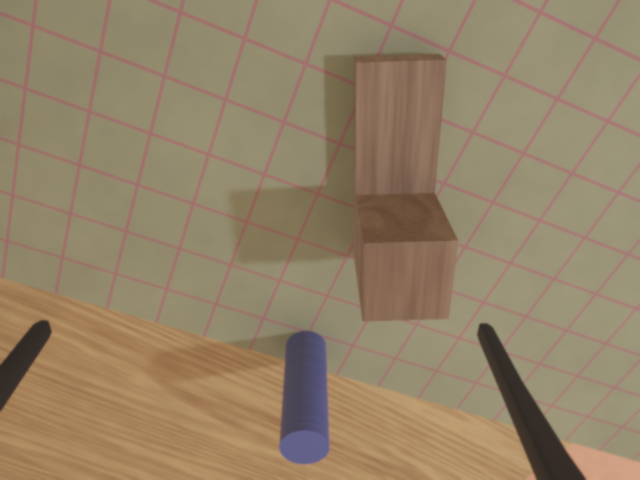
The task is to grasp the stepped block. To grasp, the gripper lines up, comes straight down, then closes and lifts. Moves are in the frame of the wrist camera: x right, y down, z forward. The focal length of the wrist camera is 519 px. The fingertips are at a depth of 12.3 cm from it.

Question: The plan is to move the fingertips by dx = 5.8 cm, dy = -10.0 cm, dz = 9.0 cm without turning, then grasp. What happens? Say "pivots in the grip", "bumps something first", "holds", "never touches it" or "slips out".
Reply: never touches it
